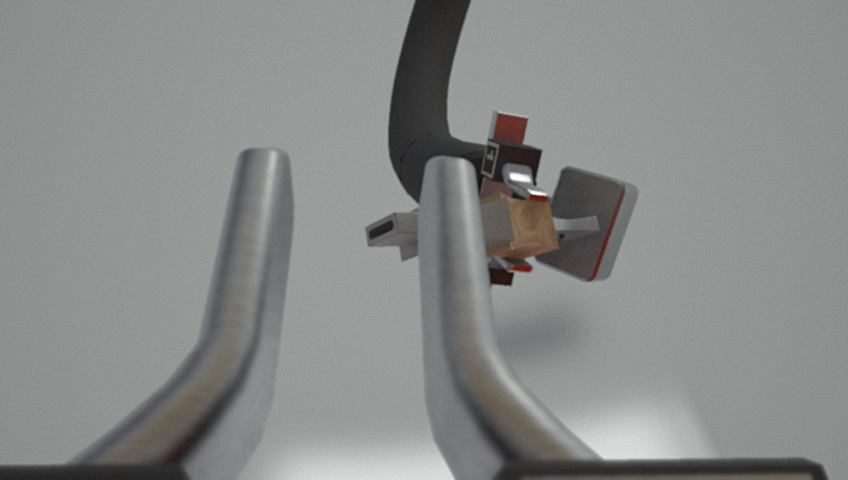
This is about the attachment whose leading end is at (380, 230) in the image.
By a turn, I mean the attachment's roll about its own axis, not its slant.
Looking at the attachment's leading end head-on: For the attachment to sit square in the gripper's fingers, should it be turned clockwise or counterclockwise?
Clockwise
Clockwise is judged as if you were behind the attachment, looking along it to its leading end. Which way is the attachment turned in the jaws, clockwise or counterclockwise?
Clockwise
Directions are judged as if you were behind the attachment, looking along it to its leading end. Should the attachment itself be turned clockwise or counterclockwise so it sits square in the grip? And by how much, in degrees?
Counterclockwise, 32°
